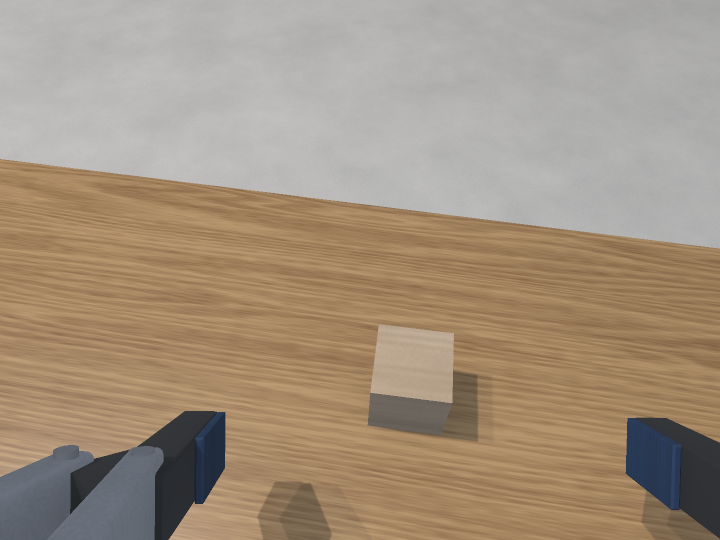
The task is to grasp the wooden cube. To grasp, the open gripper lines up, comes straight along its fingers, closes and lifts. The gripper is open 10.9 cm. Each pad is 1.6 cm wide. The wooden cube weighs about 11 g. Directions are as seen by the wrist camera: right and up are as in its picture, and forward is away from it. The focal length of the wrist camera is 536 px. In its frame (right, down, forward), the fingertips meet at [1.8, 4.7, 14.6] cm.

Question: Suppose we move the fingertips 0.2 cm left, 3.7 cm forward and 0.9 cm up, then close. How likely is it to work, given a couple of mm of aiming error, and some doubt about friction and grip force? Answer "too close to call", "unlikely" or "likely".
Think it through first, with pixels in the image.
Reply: Open fingertips: [248, 377] and [568, 382]
Their height above the table: 1.7 cm
Way in: clear.
The fingers overlap it by 1.4 cm from their tips.
Width at the pads: 2.7 cm
Once gripped, the pads press on it head-on.
Weight: about 11 g
Center of mass: [410, 380]
The pads can hold that.
Answer: likely

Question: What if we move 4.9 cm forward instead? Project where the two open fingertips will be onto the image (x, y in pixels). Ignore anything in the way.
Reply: [259, 397] and [559, 401]
